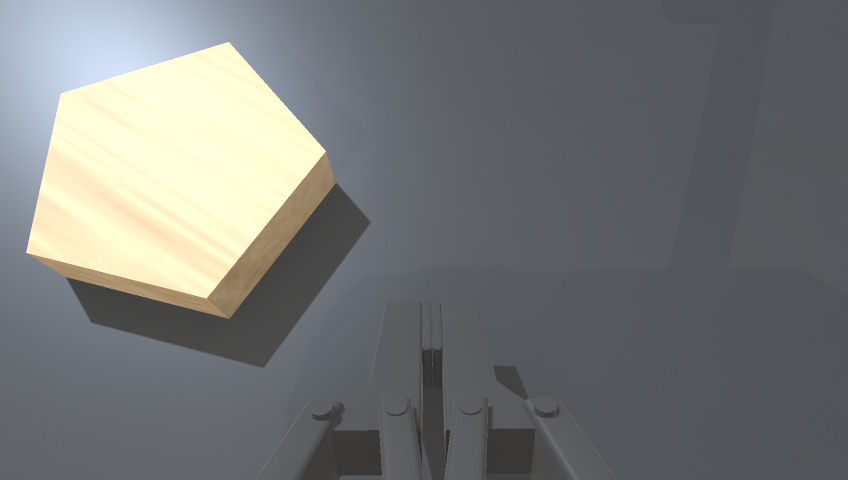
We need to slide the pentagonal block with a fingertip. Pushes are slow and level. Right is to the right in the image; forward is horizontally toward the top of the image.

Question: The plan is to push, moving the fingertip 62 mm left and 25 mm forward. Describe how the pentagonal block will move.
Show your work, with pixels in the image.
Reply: The push goes from (431, 321) to (213, 236).
In the image, it goes mostly left.
The center of mass is at (183, 176). Projected to the push's height, it's at (179, 172).
The push's line passes below the center of mass.
Pushing left, below the center of mass, turns it clockwise.
Answer: It slides, and turns clockwise by about 15° (seen from above).

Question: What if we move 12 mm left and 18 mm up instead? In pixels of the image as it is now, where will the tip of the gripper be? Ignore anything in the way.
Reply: (382, 300)

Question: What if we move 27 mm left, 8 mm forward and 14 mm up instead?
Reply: (324, 276)
